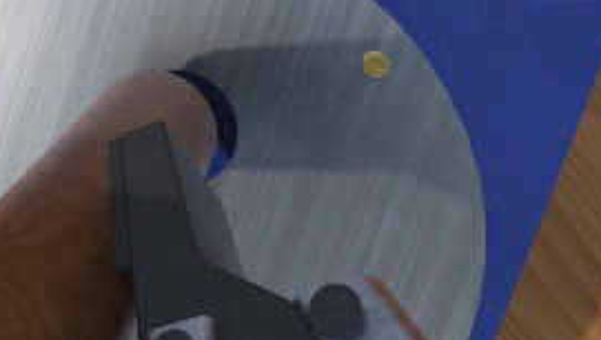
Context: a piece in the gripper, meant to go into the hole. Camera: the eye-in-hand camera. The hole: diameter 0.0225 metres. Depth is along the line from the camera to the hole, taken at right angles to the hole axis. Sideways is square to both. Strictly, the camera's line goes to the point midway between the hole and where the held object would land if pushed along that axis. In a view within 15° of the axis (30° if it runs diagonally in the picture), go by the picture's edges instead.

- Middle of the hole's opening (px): [177, 128]
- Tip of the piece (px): [154, 130]
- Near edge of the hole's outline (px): [207, 80]
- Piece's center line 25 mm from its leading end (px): [119, 182]
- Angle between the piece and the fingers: 35.1 deg
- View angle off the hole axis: 18.4 deg
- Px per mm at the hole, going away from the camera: 5.0
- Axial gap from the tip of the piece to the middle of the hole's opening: 11.3 mm
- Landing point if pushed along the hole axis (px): [165, 113]
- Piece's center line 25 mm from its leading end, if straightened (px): [124, 176]
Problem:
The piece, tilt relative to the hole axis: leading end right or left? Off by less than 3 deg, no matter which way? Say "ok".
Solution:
ok
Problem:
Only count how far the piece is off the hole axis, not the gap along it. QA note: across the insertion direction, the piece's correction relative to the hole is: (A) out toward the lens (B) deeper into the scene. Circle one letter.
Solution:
B
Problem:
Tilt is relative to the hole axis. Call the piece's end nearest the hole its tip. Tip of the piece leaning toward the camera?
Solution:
Yes
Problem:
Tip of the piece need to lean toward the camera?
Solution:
No
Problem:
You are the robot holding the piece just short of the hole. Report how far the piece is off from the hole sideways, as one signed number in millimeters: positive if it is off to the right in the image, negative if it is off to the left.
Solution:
-3.4 mm
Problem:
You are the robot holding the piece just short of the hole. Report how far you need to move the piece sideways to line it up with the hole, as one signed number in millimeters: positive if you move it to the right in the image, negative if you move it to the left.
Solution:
+3.4 mm
